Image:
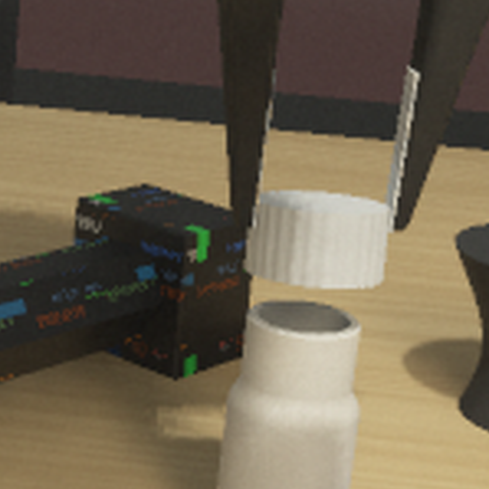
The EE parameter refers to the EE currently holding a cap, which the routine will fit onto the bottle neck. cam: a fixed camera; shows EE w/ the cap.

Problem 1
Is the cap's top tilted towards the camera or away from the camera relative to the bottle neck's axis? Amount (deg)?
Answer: Away, 6 degrees
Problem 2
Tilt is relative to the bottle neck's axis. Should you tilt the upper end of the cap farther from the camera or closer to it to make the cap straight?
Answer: closer
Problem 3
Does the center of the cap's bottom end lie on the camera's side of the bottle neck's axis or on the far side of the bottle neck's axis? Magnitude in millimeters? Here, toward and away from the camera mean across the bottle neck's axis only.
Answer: Unclear from this view: somewhere between 5.0 mm to the camera's side and 6.0 mm to the far side. A closer look or another angle would help.
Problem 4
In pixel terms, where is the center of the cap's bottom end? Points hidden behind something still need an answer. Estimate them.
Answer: (313, 273)
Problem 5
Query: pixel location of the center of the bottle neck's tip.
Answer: (304, 317)
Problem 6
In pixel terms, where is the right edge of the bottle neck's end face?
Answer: (358, 324)
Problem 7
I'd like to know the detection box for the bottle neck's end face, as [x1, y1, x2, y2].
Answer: [249, 299, 358, 336]
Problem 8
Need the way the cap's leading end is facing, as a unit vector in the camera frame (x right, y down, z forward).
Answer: [-0.06, 0.98, 0.18]
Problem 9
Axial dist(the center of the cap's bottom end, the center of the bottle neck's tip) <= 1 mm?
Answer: No
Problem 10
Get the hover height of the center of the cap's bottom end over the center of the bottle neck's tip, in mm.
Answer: 12.3 mm
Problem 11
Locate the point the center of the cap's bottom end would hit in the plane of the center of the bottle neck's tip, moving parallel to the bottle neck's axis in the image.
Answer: (307, 320)
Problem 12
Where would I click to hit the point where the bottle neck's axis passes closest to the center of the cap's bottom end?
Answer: (309, 270)
